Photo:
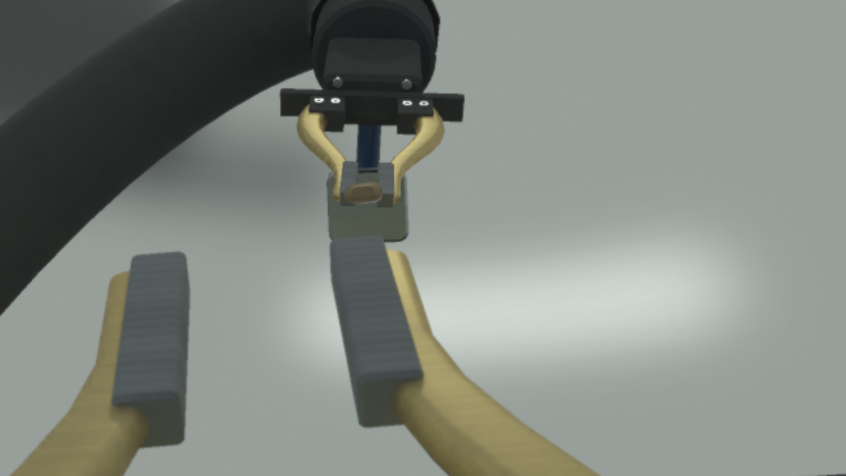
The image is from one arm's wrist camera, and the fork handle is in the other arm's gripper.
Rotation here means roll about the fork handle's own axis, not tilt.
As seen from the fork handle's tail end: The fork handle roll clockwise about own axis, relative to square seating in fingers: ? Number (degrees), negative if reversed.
9
